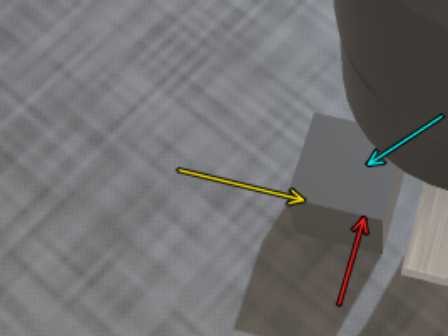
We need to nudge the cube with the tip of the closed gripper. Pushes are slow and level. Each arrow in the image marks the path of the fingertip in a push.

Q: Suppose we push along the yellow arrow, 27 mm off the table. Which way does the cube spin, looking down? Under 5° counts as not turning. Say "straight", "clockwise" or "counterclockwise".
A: counterclockwise
